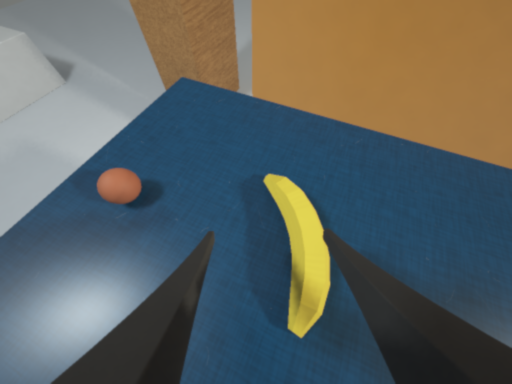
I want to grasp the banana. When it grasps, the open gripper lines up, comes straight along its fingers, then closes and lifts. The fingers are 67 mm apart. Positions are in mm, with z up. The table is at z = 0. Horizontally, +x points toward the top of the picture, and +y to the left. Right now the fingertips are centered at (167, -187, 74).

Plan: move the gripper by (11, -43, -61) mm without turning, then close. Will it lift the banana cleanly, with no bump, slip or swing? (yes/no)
yes

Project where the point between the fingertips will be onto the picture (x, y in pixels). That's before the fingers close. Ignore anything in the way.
(310, 244)

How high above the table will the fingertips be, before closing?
13 mm
